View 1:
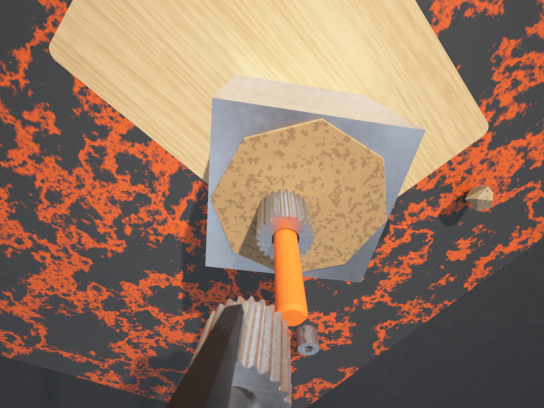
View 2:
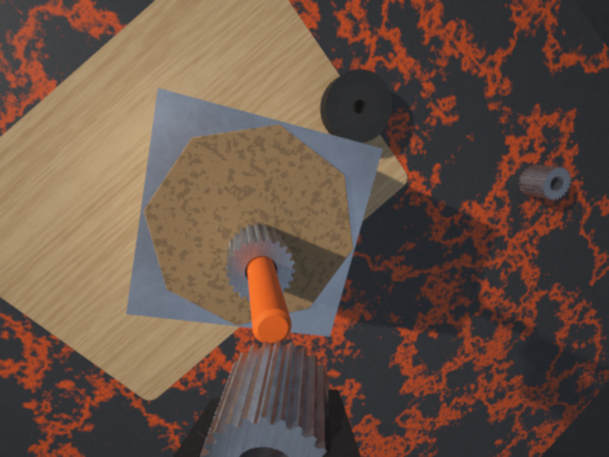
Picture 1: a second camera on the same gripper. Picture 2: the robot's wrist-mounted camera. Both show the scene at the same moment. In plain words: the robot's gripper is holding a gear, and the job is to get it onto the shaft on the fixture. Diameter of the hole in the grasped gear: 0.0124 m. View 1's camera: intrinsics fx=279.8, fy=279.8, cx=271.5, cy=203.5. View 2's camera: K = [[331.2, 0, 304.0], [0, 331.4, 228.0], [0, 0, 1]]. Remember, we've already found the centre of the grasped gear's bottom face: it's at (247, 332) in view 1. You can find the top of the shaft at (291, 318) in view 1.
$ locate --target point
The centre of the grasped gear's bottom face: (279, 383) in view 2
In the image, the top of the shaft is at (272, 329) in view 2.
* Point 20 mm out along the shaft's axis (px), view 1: (297, 383)
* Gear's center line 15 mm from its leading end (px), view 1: (240, 373)
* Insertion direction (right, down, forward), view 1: [-0.01, -0.50, 0.86]
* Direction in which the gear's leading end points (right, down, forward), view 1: [0.04, -0.28, 0.96]
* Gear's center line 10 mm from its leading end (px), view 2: (274, 413)
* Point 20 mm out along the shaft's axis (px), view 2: (283, 380)
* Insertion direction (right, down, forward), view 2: [-0.20, -0.25, 0.95]
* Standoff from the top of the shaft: 3 mm
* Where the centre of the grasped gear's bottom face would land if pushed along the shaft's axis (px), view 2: (278, 374)
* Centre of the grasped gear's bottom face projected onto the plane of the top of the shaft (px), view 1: (248, 323)
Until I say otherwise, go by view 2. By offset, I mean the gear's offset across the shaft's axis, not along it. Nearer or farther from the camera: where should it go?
nearer
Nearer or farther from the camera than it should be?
farther
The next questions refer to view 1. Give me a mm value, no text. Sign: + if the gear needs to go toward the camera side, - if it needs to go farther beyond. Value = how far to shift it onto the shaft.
2
